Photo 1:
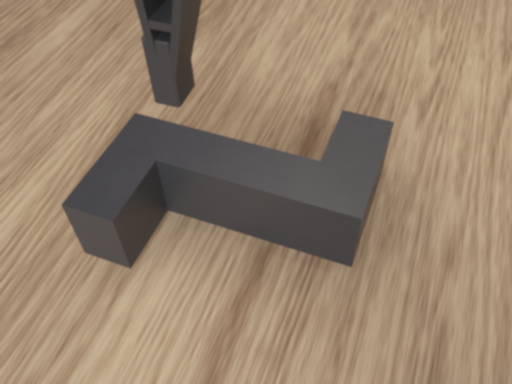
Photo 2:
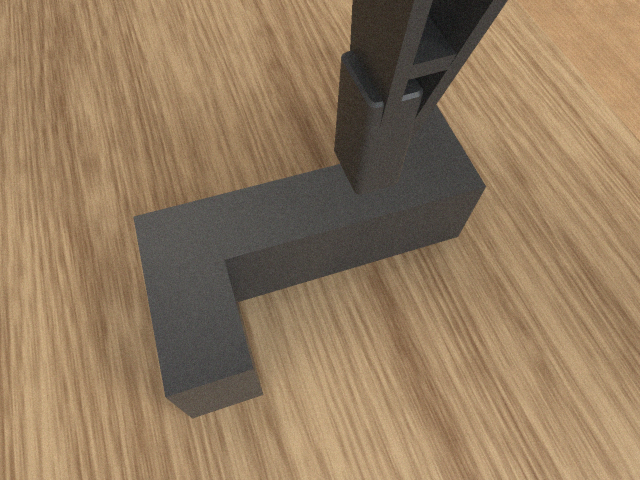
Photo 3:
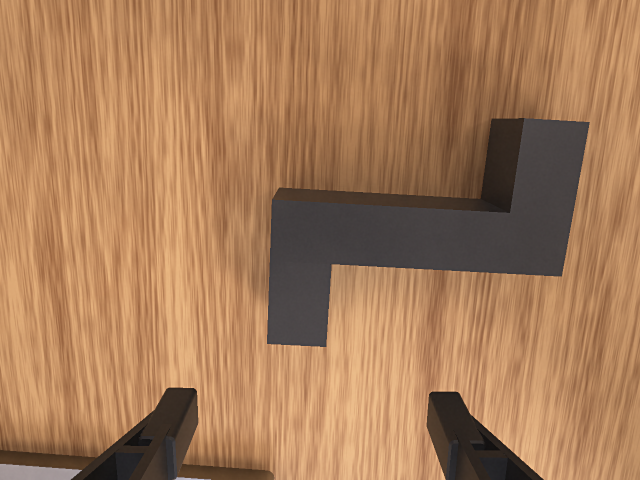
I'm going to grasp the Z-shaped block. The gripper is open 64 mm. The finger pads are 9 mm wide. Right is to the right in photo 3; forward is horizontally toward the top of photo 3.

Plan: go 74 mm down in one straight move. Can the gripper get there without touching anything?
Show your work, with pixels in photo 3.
Path of the gripper's tip: (312, 408) to (314, 309)
Height above the table: 97 mm to 23 mm
Nothing is in the way.
Answer: Yes.
